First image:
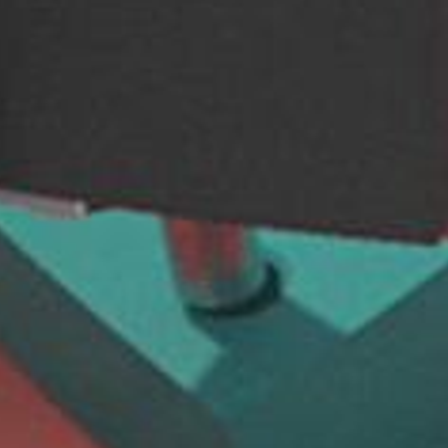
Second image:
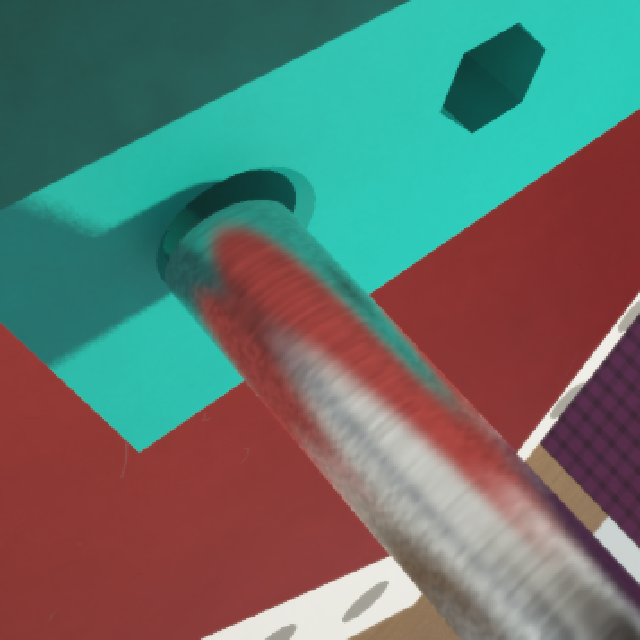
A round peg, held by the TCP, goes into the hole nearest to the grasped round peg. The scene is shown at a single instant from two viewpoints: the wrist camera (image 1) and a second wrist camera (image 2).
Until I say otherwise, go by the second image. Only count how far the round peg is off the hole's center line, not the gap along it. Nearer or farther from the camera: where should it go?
farther

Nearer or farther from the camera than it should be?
nearer

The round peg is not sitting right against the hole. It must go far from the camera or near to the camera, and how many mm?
Far from the camera, by 4 mm.

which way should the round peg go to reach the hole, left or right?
right

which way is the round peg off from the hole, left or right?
left

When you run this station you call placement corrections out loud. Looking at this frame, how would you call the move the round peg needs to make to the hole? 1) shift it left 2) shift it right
2
